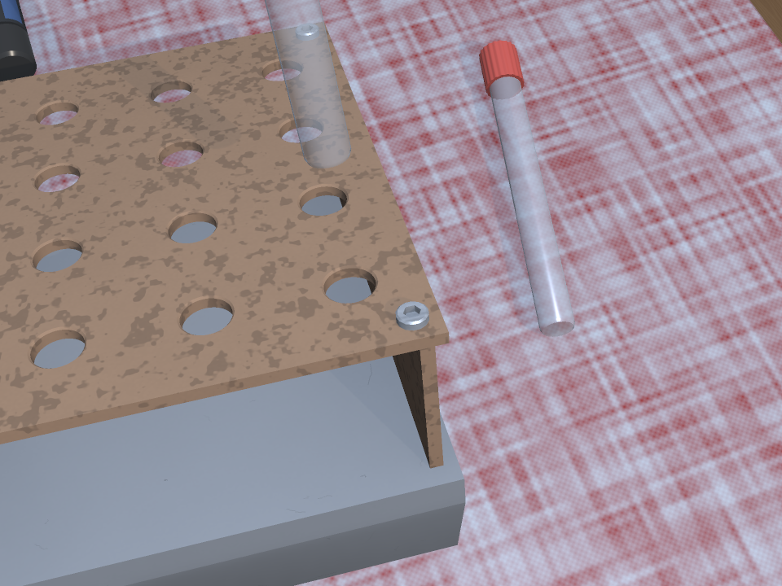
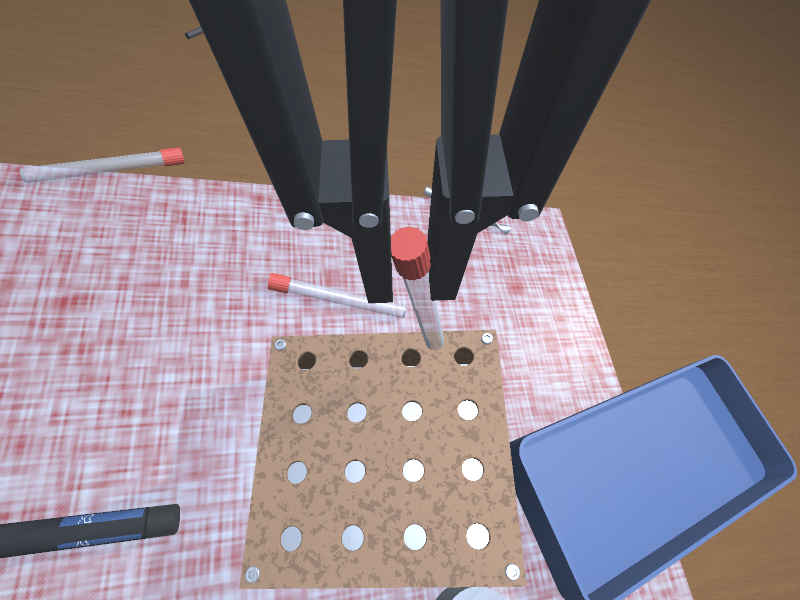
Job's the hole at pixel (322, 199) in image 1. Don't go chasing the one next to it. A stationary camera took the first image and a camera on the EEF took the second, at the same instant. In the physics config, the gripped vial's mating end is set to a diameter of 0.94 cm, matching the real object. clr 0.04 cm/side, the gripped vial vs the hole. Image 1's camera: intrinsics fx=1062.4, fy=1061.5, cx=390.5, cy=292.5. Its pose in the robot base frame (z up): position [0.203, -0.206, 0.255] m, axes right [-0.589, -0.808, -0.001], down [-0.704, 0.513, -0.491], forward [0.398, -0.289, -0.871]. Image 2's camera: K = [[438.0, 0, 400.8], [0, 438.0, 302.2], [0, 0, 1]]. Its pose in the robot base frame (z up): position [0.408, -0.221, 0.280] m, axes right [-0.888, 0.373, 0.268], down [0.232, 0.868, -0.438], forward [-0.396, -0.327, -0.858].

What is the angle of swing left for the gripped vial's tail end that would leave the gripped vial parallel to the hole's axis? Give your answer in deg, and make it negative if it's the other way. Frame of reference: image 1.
-4
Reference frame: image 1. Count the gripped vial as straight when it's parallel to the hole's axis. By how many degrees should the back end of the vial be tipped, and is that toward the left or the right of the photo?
4°, toward the right.
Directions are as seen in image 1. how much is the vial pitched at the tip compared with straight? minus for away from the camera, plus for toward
+6°
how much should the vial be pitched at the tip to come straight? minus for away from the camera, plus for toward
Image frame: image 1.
-6°
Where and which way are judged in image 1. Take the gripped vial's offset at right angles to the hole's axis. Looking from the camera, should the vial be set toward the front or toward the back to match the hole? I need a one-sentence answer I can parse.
It should be set toward the back.
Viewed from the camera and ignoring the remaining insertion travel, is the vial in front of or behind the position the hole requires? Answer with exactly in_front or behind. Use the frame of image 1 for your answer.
in_front
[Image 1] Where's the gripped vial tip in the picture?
(328, 156)
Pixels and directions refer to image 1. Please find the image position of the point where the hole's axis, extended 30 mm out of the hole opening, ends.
(304, 78)
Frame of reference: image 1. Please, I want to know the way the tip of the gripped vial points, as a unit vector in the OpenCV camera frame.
[0.16, 0.78, 0.60]
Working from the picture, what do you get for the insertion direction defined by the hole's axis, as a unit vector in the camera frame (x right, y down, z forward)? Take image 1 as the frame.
[0.08, 0.73, 0.68]
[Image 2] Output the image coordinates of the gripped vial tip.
(434, 341)
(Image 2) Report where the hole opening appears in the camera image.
(410, 357)
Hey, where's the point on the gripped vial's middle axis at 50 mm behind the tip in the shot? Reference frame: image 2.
(424, 303)
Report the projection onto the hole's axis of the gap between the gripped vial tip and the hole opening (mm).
19.5 mm
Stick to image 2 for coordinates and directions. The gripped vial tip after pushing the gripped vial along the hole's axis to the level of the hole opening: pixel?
(434, 355)
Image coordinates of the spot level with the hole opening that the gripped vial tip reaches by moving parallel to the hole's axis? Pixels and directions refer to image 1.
(339, 234)
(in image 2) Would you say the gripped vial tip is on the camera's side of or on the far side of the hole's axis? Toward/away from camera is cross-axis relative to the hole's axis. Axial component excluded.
far side
